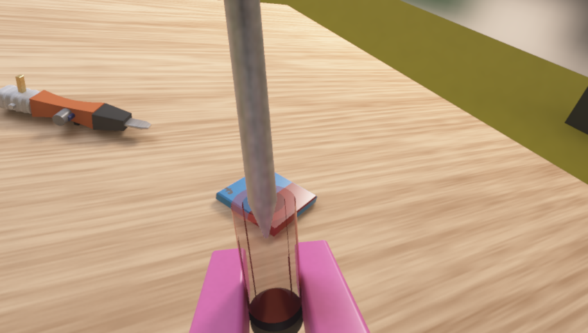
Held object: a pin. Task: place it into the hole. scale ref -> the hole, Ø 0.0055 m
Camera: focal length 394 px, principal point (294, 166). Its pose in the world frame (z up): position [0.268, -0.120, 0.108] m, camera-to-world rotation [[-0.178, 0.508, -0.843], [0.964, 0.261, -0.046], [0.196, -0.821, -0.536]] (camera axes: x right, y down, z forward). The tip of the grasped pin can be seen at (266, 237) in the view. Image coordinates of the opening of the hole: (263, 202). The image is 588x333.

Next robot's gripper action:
Tilt the pin's rear end 6° nearer to the camera, pivoting on its tip. Move the pin 7.7 mm further from the camera. Then slide it straight in.
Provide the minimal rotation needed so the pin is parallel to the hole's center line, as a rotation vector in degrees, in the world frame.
[-1, 6, 1]
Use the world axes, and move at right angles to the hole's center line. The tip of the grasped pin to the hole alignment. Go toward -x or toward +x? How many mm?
7.4 mm -x
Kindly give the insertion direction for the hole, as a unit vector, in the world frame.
[0.01, 0.25, -0.97]
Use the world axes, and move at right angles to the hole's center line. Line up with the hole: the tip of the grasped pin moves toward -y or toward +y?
-y
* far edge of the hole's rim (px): (262, 190)
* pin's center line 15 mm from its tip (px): (252, 102)
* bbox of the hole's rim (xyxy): [241, 190, 285, 215]
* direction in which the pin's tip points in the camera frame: [0.06, 0.91, 0.41]
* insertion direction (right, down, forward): [0.05, 0.86, 0.50]
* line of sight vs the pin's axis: 56°
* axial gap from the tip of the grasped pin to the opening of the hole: 0.8 mm
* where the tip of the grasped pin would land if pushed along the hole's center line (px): (266, 242)
